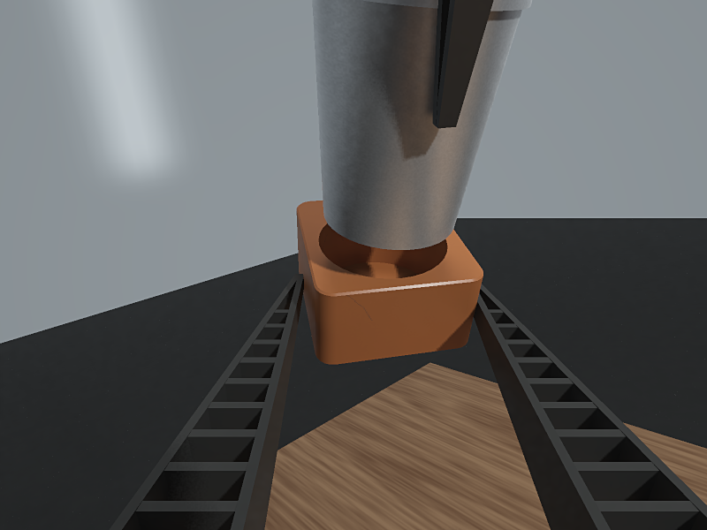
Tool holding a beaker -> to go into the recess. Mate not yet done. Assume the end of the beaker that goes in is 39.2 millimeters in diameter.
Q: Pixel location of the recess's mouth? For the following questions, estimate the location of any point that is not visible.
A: [382, 240]

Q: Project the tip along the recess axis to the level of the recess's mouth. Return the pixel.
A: [385, 254]

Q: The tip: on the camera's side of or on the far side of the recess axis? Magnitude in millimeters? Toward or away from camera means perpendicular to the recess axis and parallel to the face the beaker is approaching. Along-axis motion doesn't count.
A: Camera's side, 8.7 mm

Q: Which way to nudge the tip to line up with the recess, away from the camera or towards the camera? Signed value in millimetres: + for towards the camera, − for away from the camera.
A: -8.7

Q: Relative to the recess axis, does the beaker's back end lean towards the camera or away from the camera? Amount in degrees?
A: Away, 1°

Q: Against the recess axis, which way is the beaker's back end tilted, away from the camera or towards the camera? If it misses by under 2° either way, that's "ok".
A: ok

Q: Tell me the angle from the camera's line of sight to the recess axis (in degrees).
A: 58°

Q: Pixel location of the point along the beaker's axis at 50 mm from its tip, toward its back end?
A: [411, 33]

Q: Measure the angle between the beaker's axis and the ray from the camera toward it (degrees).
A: 62°

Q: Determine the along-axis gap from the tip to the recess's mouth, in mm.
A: 14.5 mm

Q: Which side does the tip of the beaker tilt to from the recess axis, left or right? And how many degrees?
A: Left, 2°

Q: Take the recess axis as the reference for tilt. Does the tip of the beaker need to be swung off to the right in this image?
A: Yes.

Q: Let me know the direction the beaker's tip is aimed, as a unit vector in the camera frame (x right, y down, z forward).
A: [-0.07, 0.82, 0.56]

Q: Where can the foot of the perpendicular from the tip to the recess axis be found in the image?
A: [386, 201]

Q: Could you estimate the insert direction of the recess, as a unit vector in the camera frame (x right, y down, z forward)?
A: [-0.03, 0.81, 0.58]

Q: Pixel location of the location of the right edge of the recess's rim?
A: [447, 245]

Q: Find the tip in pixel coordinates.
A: [388, 214]
